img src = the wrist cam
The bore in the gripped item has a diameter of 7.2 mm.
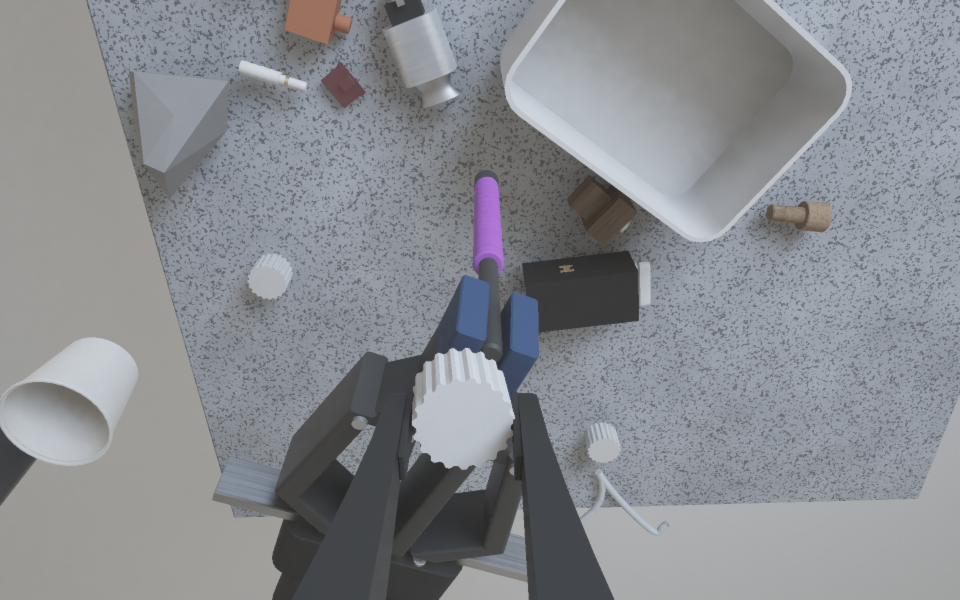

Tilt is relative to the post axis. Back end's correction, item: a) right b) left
b

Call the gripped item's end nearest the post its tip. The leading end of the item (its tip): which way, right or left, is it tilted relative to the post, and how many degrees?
Left, 4.5°

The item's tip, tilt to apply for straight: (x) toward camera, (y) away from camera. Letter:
x

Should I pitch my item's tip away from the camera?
No.

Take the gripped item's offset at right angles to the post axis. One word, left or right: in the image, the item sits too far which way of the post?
left
